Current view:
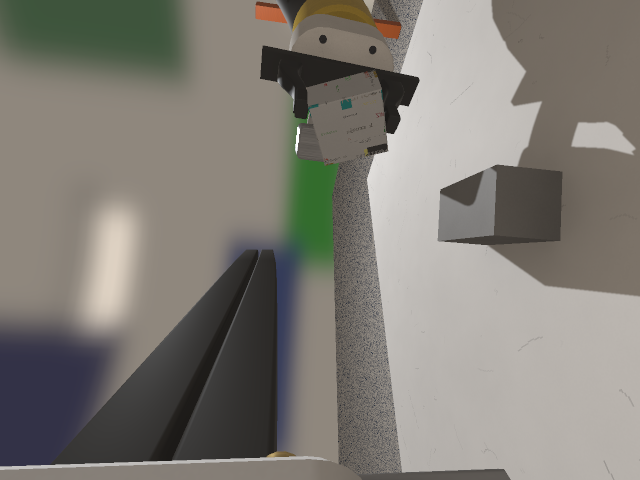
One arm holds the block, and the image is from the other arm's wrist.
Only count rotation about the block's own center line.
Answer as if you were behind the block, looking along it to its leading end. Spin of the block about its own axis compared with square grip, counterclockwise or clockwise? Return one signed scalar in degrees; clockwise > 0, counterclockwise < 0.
26

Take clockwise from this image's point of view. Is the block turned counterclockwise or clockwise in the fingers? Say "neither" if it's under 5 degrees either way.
Counterclockwise
